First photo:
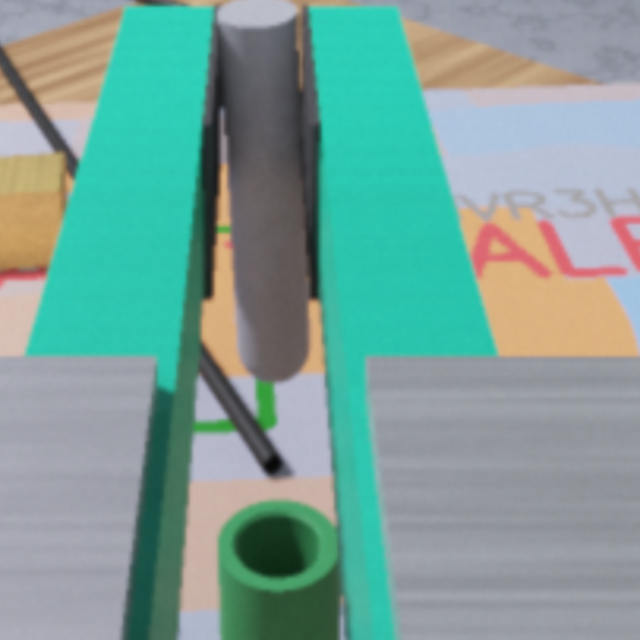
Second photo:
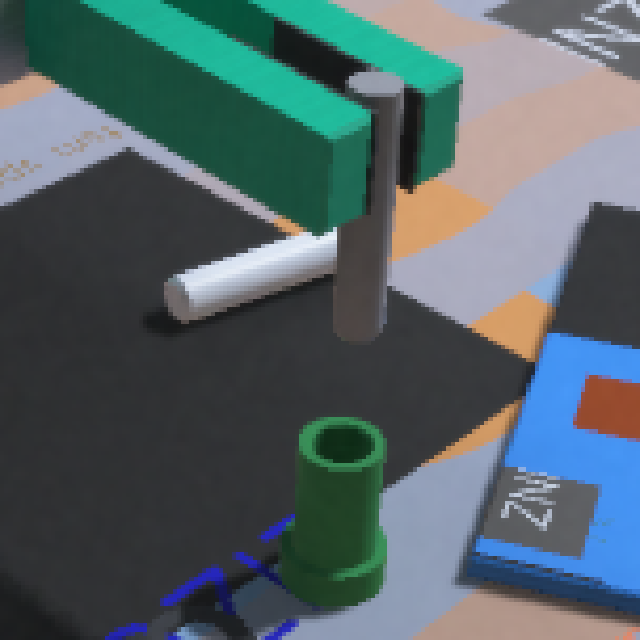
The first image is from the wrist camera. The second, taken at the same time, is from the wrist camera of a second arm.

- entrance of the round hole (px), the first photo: [278, 543]
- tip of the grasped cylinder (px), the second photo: [356, 339]
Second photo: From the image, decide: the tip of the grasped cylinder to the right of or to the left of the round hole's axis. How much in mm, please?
right, 1 mm
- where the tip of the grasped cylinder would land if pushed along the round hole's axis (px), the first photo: [278, 534]
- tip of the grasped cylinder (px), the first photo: [275, 375]
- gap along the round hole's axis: 22 mm
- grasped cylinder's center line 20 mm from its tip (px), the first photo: [267, 220]
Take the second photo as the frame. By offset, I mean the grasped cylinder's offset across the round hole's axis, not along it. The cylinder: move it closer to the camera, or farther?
Farther
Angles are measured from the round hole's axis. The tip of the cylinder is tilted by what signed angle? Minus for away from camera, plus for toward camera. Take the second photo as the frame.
+2°
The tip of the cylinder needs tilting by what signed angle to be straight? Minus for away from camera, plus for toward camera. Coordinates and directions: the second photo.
-2°
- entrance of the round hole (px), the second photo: [342, 443]
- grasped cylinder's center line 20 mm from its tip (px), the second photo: [365, 229]
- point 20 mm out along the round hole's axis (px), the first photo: [275, 395]
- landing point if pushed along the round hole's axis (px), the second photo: [348, 446]
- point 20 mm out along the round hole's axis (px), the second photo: [349, 343]
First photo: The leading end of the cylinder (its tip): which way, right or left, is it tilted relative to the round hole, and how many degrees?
Right, 2°
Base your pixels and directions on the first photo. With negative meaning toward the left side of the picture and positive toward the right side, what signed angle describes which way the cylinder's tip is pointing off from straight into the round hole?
+2°
